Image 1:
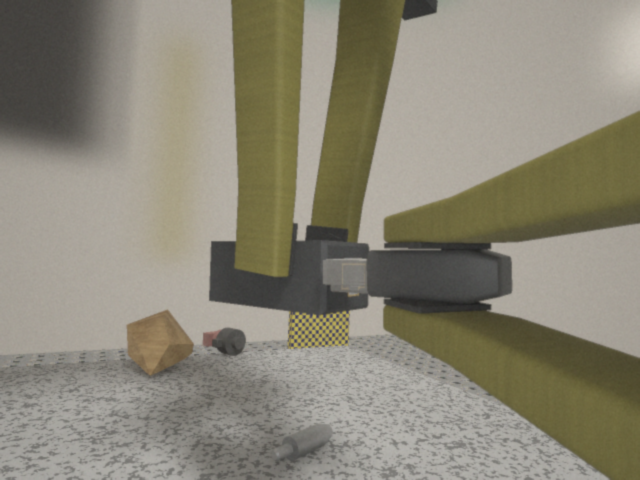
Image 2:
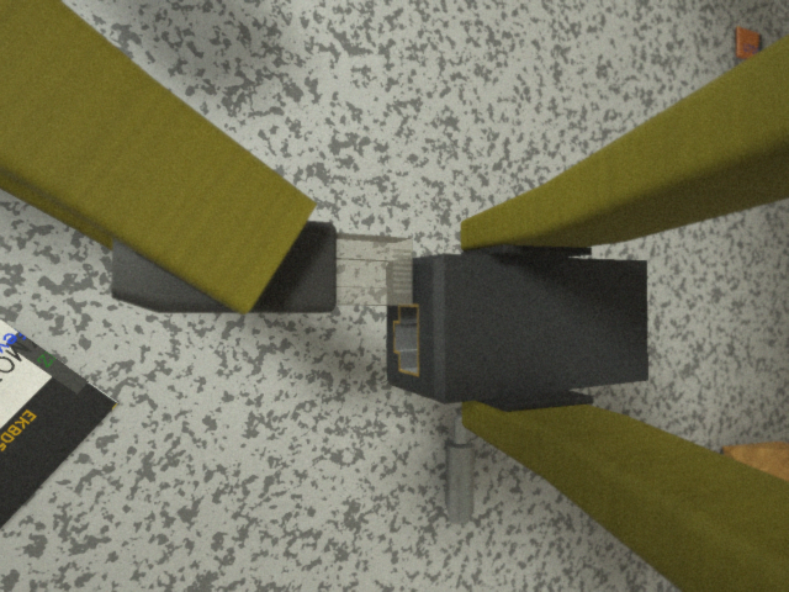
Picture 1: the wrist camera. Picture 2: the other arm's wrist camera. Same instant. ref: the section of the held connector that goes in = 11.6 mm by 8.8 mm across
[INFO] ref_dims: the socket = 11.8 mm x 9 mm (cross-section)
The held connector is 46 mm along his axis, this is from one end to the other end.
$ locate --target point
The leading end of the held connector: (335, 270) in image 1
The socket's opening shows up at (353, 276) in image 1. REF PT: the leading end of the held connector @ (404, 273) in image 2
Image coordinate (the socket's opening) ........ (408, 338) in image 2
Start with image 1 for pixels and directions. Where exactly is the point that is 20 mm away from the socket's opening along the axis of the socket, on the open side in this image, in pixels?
(413, 279)
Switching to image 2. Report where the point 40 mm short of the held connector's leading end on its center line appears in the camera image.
(160, 262)
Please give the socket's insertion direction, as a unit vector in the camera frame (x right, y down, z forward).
[0.89, 0.00, 0.45]
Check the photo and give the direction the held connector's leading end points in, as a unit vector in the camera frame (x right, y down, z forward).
[0.89, 0.02, 0.46]
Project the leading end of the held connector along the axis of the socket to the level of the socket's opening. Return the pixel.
(412, 273)
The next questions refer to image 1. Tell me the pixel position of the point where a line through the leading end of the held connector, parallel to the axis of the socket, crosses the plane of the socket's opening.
(330, 270)
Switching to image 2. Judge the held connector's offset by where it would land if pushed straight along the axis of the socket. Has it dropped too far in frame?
No
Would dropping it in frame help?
Yes
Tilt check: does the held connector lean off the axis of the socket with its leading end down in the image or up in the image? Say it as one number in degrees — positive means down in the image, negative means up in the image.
1
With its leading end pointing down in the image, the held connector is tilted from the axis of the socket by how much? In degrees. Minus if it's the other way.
1
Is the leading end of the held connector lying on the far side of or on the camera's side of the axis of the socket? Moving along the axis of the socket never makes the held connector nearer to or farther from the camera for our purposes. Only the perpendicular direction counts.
Camera's side
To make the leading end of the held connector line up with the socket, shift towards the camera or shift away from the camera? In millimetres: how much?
Away, 2.1 mm
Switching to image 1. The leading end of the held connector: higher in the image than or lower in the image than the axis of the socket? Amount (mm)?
Higher, 1.2 mm
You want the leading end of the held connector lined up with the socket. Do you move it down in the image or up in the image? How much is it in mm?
Down, 1.2 mm
